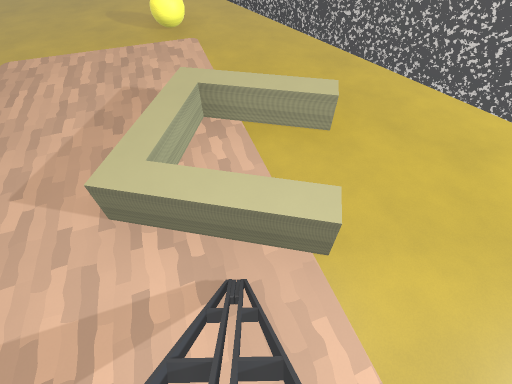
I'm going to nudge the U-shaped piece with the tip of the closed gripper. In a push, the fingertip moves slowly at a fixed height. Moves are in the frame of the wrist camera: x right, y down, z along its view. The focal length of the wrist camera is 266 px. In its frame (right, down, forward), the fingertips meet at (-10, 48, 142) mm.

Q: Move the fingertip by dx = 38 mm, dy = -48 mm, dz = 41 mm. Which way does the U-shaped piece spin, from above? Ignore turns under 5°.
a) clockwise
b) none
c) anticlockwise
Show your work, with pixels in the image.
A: The push goes from (236, 282) to (296, 192).
In the image, it goes mostly up.
The center of mass is at (219, 138). Projected to the push's height, it's at (220, 149).
The push's line passes right of the center of mass.
Pushing up, right of the center of mass, turns it counterclockwise.
Answer: c

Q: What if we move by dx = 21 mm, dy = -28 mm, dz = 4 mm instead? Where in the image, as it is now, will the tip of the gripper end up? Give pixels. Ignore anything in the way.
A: (274, 229)

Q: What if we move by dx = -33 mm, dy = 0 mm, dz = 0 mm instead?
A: (173, 282)

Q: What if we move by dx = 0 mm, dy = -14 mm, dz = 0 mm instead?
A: (236, 257)
